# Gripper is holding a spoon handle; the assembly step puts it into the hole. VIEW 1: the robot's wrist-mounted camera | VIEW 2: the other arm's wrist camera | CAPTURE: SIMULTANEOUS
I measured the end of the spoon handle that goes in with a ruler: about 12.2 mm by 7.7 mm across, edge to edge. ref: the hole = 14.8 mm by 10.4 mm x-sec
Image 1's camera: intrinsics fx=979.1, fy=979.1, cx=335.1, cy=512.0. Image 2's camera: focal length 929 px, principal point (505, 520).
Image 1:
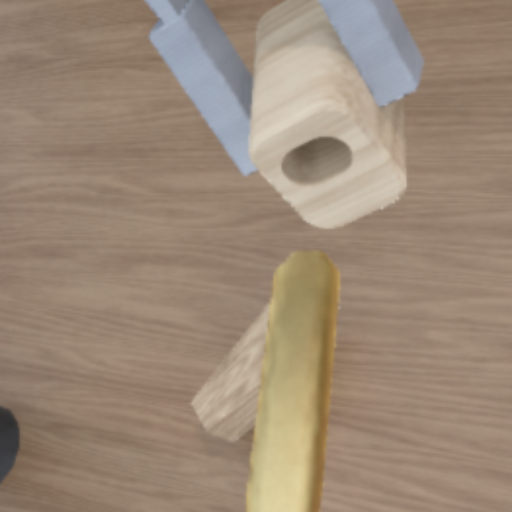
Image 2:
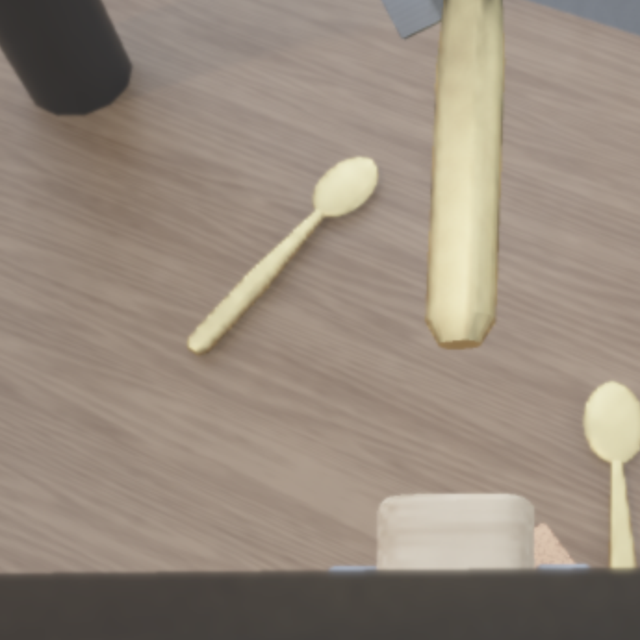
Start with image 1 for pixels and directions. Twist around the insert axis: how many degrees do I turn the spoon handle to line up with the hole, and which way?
24°, counterclockwise

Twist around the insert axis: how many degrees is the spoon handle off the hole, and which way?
24°, clockwise

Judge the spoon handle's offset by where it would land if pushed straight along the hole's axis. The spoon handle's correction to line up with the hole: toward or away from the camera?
Away

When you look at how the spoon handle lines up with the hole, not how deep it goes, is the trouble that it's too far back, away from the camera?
No

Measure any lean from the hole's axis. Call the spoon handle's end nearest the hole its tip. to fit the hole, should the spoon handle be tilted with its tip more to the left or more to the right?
left

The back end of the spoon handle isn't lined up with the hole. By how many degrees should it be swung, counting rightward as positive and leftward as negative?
+3°

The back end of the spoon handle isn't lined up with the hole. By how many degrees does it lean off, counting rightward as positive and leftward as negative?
-3°

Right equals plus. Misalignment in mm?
-1.1 mm
